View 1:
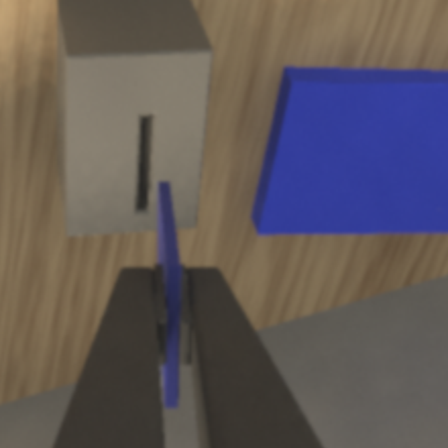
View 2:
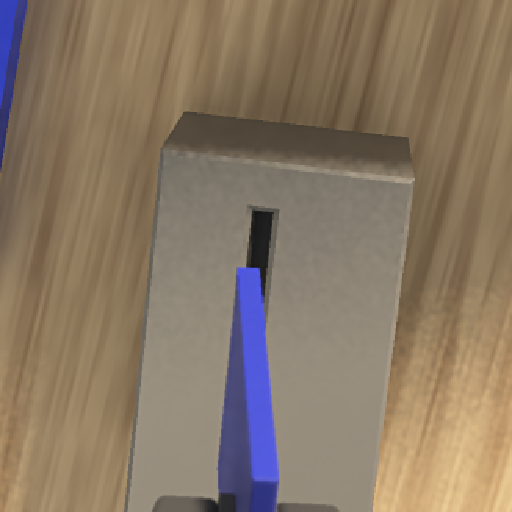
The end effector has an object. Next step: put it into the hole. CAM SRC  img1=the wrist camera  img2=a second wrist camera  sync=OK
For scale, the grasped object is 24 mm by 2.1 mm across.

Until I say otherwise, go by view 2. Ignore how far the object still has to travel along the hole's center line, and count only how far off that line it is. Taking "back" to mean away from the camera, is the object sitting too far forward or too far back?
too far forward
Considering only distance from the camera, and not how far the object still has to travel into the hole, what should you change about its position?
Move it farther from the camera
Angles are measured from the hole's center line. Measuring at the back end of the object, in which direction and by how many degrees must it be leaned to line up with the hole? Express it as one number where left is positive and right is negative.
+9°
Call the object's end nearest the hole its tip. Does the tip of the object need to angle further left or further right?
Further right
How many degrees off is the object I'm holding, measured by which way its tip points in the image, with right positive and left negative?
-9°
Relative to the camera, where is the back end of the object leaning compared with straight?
Away from the camera
